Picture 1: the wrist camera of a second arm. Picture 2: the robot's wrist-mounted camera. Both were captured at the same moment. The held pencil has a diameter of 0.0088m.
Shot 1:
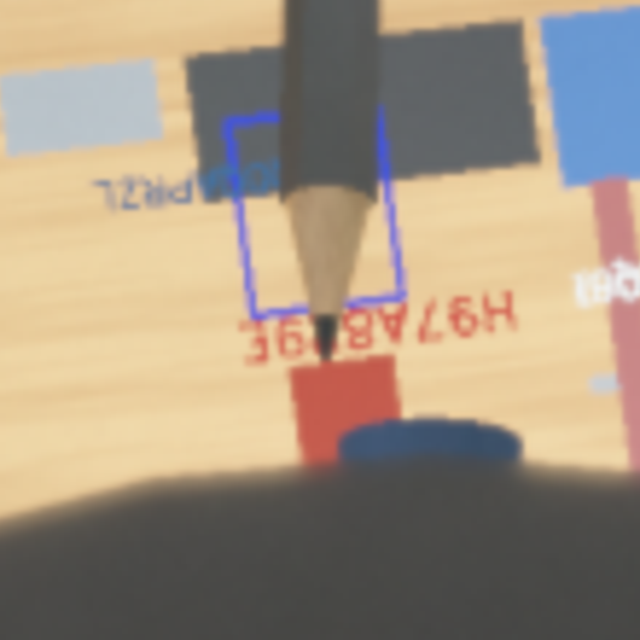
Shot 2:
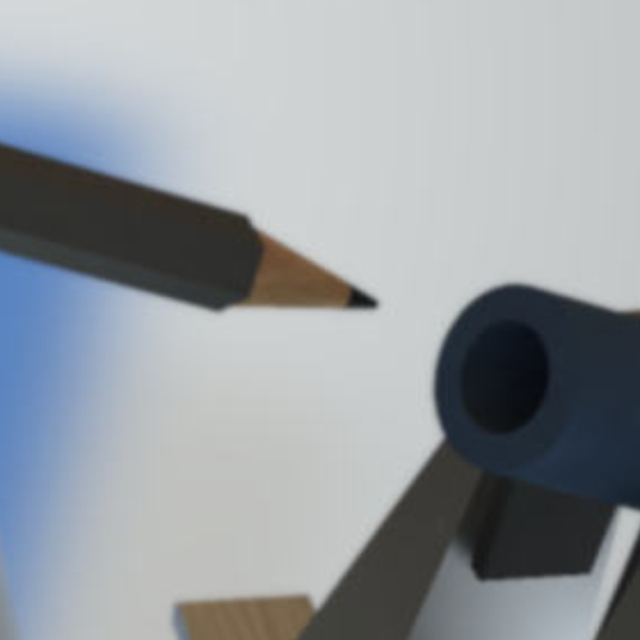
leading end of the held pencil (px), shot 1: [325, 359]
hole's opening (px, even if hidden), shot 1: [430, 442]
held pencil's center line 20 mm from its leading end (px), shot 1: [329, 143]
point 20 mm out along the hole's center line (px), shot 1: [430, 223]
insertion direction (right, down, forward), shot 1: [0.00, 0.96, -0.28]
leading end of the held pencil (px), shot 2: [375, 304]
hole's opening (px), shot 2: [503, 376]
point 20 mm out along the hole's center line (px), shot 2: [294, 318]
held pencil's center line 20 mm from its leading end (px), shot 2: [174, 247]
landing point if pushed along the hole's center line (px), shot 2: [439, 322]
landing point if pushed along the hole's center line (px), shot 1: [324, 435]

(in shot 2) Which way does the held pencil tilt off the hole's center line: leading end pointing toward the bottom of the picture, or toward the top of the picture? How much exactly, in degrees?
0°

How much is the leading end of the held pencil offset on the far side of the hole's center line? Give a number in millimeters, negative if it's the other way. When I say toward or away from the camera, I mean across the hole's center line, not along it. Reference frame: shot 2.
9

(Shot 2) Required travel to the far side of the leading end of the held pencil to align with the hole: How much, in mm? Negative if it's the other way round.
-9

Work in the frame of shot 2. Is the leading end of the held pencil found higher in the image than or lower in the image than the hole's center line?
higher

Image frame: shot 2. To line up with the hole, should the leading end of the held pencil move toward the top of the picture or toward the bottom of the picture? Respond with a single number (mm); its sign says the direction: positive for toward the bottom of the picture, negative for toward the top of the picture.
3

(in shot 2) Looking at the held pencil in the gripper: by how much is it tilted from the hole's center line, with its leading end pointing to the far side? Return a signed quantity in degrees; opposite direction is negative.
0

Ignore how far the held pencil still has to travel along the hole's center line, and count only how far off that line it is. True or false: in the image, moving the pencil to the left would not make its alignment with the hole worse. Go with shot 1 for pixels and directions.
False

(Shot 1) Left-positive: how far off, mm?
9 mm
